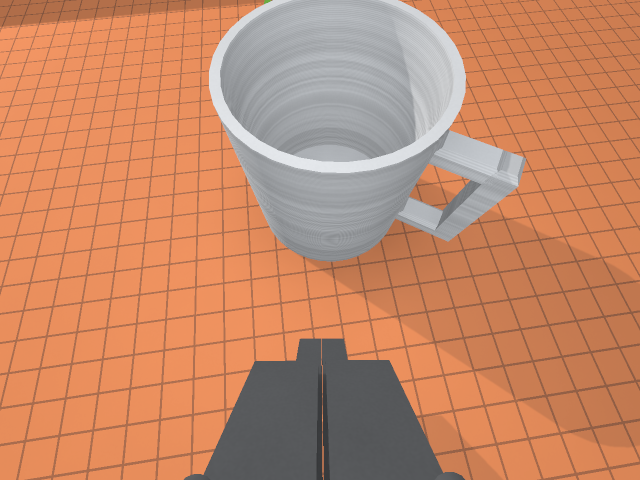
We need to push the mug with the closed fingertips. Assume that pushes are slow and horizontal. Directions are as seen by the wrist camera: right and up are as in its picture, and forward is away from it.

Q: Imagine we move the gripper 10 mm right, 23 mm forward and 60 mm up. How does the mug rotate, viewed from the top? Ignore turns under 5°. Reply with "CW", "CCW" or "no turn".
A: no turn

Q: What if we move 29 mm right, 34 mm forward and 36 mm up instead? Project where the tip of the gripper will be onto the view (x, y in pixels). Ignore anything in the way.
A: (377, 256)

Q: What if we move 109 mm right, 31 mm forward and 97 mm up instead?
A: (534, 136)
